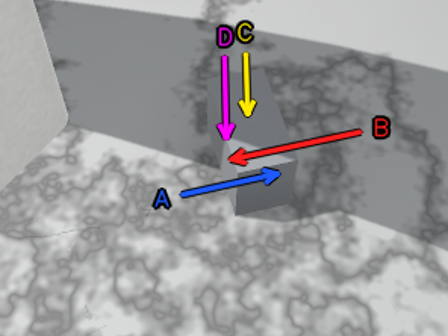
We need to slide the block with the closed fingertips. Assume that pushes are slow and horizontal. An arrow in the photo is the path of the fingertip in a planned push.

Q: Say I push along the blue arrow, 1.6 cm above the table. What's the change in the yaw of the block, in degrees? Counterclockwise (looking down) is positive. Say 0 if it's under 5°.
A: 51
